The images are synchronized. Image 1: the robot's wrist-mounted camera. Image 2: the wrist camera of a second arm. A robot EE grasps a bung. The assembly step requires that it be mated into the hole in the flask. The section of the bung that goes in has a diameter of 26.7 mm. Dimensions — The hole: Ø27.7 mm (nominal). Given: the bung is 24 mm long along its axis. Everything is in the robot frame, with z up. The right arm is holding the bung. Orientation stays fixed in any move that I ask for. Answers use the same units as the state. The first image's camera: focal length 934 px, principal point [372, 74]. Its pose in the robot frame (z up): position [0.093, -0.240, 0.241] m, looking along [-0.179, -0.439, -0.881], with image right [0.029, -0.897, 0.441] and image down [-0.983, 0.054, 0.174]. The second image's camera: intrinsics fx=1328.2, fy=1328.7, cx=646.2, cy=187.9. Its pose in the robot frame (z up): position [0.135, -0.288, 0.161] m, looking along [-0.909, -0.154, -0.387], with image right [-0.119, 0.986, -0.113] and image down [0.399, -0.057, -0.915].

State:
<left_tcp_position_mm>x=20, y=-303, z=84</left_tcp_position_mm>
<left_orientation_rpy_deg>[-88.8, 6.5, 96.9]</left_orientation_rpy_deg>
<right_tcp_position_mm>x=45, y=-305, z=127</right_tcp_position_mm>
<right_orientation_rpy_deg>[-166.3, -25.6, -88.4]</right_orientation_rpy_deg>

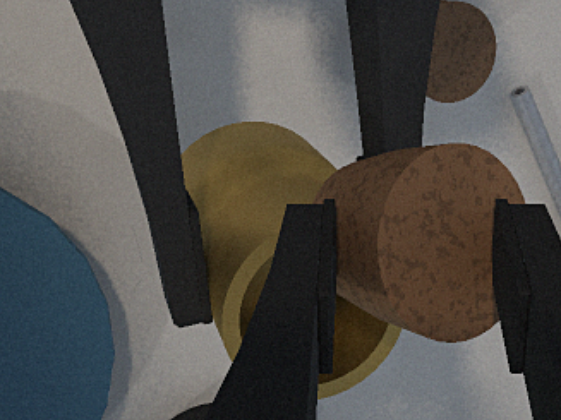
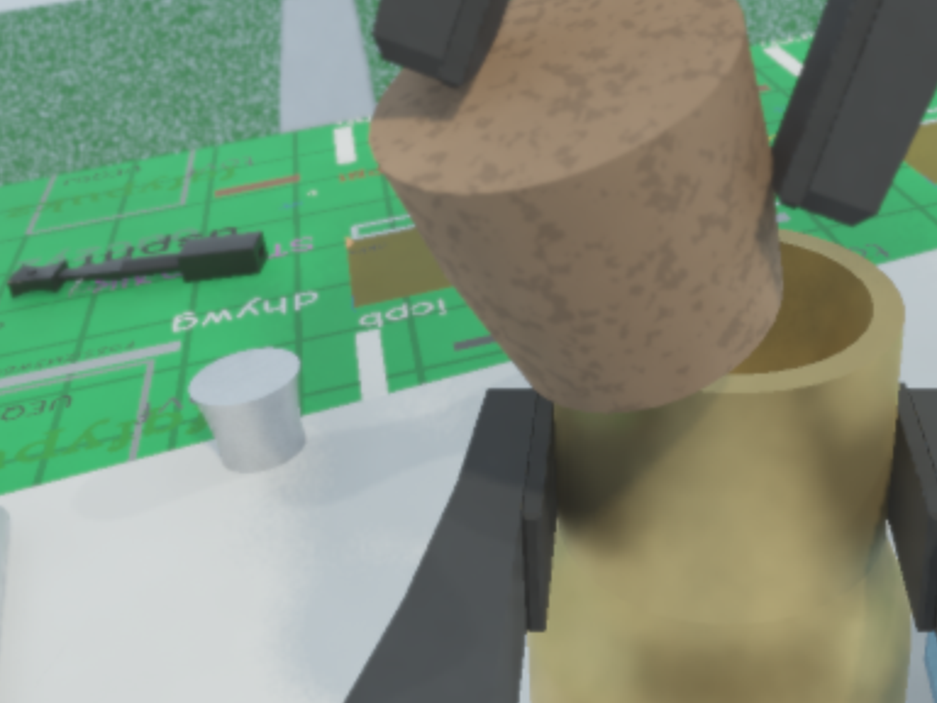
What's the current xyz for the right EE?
x=45, y=-305, z=127

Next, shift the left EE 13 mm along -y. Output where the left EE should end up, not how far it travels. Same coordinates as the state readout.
x=20, y=-316, z=84

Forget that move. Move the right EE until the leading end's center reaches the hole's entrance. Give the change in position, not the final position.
x=-17, y=5, z=-8
